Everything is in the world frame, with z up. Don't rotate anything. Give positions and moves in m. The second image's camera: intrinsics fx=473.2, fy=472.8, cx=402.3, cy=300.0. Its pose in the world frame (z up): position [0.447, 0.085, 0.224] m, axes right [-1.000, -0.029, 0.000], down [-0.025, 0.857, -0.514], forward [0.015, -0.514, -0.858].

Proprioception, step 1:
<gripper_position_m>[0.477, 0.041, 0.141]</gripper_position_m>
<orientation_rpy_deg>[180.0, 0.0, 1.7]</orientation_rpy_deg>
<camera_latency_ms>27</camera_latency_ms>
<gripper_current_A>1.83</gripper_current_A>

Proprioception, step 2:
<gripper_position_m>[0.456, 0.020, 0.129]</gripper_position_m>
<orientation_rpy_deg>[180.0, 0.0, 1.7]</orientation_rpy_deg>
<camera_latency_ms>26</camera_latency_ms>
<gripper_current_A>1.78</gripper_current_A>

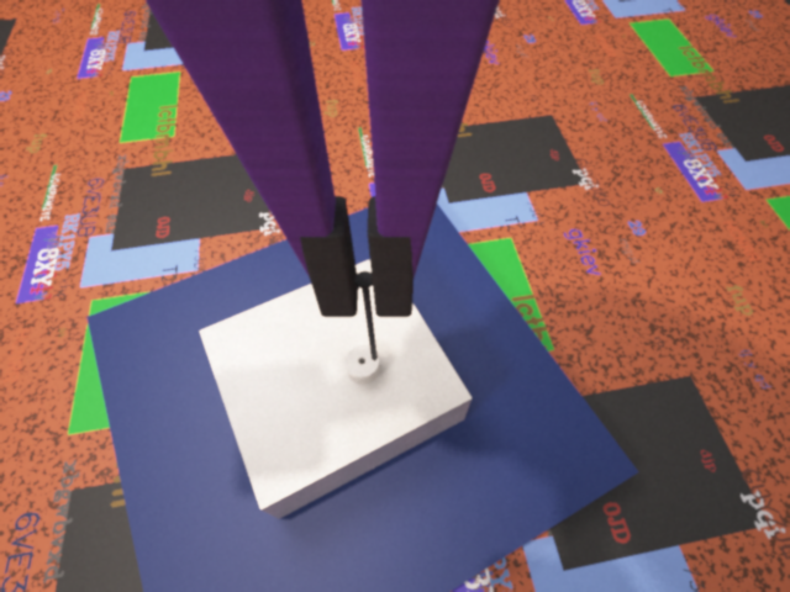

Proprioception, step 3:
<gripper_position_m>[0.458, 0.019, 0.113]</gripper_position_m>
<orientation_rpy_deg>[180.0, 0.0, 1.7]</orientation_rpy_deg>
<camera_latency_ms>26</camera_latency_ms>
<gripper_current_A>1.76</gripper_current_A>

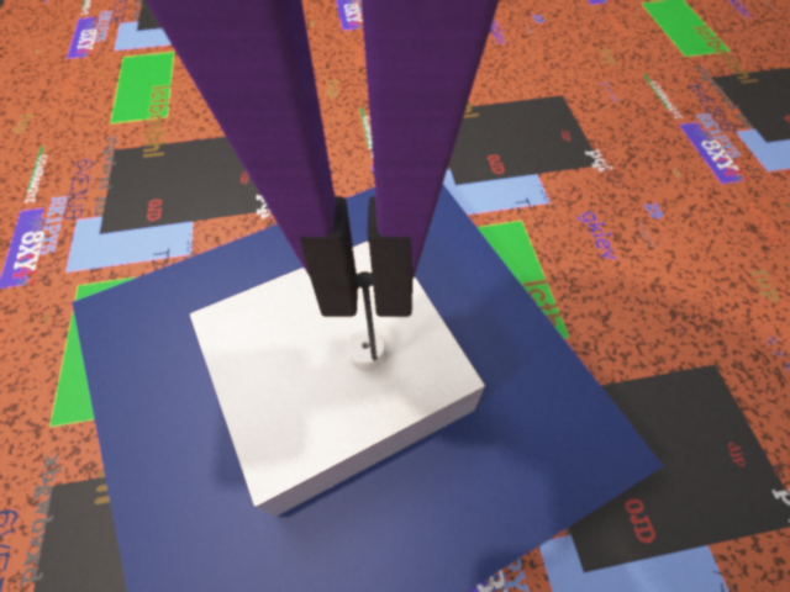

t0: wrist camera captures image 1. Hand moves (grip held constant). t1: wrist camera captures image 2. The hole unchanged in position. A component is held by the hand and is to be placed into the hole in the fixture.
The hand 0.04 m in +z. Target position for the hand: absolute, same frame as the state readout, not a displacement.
[0.458, 0.019, 0.153]
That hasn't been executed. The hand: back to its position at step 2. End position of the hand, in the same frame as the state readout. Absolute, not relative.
[0.456, 0.020, 0.129]
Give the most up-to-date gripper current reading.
1.76 A
